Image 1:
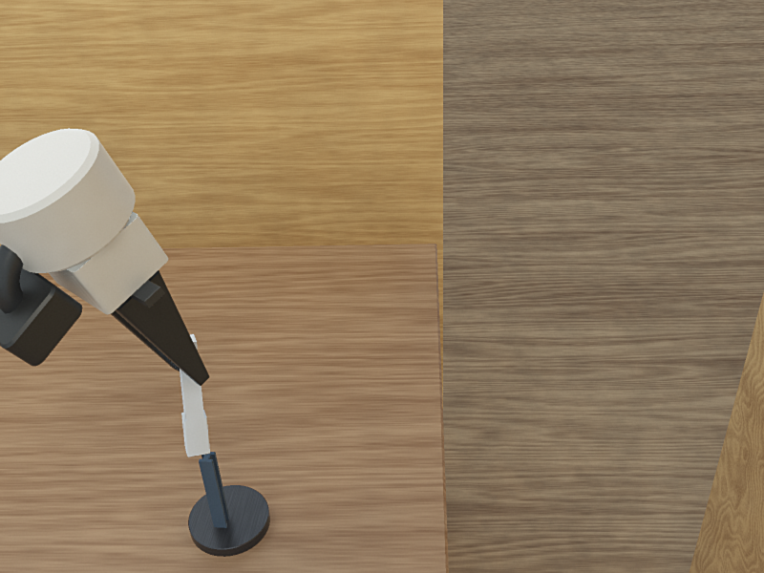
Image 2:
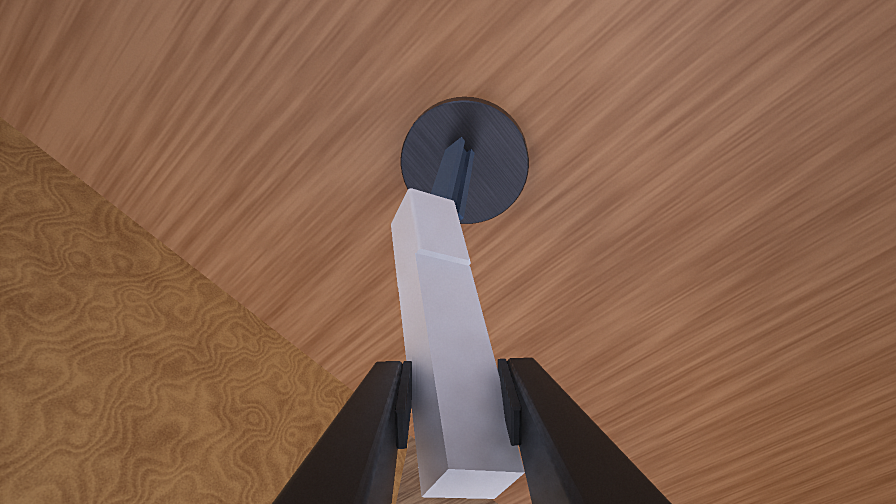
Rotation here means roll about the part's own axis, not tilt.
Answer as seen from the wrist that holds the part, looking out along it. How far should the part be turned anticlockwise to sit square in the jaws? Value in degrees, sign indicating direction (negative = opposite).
+26
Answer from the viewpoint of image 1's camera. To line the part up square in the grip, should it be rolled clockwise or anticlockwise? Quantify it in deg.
26 deg anticlockwise
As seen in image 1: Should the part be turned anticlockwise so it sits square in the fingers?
Yes
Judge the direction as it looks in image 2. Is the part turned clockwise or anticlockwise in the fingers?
Clockwise
